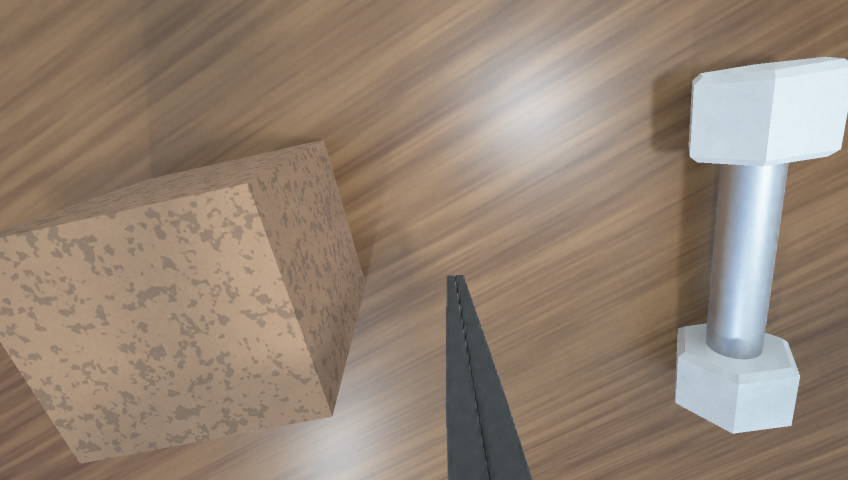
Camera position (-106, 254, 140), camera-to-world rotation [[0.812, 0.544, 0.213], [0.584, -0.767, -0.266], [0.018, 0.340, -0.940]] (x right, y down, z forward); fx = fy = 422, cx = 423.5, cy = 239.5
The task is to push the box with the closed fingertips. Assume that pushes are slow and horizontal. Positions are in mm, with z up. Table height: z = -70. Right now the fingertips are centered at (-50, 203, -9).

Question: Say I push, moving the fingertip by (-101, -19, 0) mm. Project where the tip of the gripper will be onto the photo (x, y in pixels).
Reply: (196, 181)

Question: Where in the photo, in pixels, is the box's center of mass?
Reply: (223, 273)

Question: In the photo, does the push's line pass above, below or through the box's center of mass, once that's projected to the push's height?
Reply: Above it

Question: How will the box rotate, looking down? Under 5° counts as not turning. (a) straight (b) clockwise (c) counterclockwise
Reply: c

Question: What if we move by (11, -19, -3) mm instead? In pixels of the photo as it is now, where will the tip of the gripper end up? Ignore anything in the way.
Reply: (447, 333)

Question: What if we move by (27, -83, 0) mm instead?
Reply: (392, 453)

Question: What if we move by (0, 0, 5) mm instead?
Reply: (456, 295)

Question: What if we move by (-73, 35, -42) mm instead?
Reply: (359, 95)

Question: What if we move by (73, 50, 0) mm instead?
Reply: (677, 292)

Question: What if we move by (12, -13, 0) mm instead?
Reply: (460, 328)

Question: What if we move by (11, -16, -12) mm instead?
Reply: (449, 317)
